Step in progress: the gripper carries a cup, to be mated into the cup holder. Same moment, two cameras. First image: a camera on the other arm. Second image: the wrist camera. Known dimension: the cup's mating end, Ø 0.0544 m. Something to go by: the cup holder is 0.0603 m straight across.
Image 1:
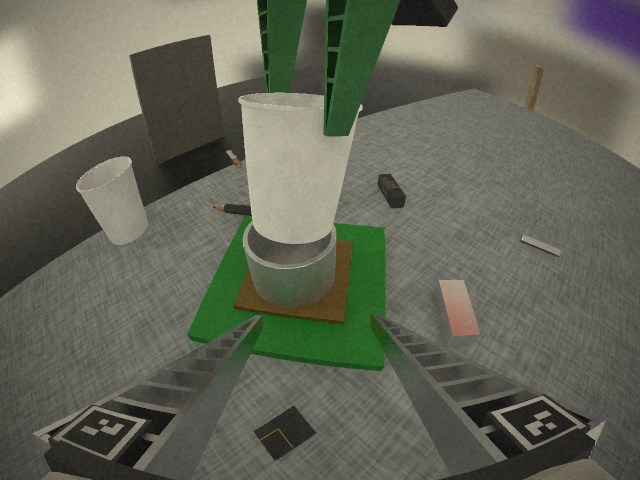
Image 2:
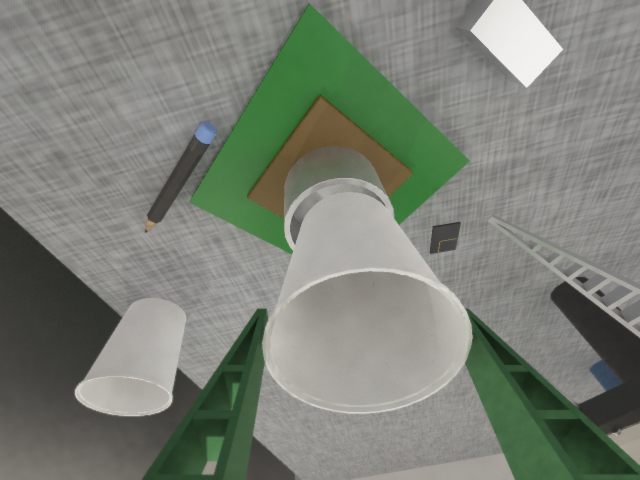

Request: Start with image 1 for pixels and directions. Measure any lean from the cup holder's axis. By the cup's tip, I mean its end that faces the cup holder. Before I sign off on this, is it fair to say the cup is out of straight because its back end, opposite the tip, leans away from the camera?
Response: Yes

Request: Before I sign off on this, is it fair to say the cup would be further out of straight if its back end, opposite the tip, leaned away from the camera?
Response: Yes

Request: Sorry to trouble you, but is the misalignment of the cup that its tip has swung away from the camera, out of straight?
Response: No

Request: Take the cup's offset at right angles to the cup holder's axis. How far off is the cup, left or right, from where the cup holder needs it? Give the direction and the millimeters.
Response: 3.3 mm right

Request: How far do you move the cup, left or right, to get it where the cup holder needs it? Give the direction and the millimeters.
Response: 3.3 mm left

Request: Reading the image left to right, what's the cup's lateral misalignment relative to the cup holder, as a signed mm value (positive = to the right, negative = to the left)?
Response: +3.3 mm

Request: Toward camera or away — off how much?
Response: 1.5 mm toward the camera.

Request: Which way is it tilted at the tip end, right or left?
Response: left

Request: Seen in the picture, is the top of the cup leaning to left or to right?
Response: right

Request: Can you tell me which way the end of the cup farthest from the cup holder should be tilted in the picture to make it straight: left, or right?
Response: Left
